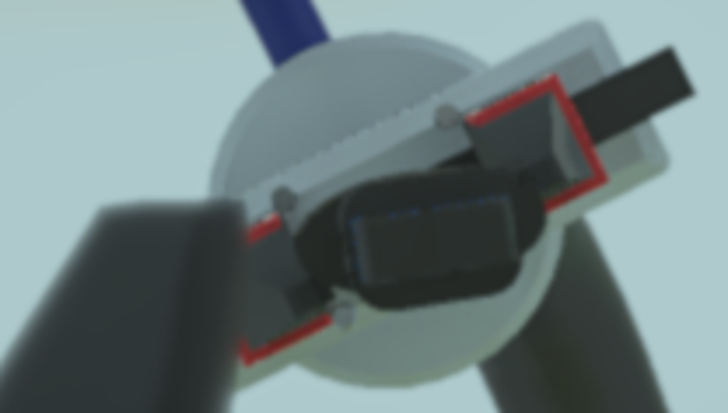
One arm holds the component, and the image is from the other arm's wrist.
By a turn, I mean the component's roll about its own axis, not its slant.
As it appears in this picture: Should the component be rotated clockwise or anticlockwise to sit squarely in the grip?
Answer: anticlockwise
